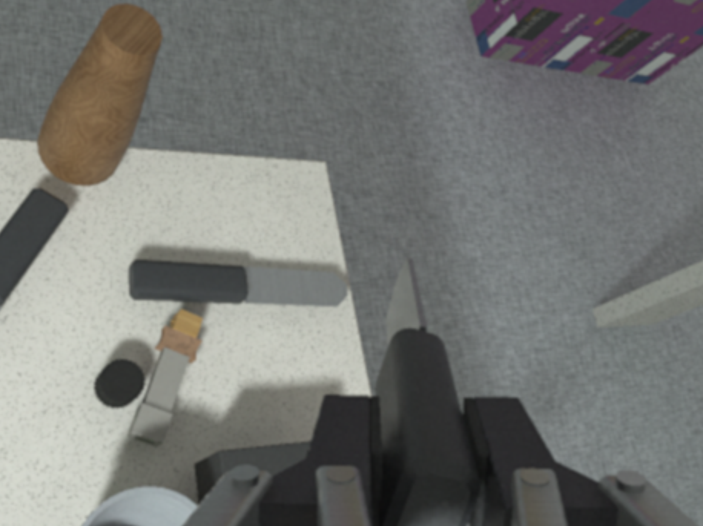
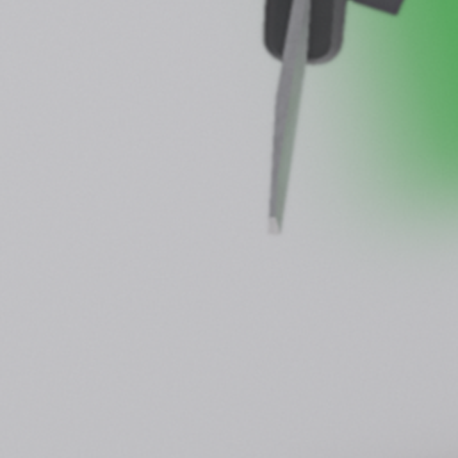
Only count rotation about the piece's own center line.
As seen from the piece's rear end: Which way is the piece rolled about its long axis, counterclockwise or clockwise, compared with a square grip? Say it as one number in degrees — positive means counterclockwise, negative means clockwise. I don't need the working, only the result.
-16.1

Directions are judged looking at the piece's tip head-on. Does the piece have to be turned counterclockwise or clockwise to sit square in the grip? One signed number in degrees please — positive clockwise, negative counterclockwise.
16.1

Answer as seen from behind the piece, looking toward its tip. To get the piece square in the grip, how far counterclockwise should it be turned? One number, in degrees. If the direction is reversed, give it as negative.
16.1
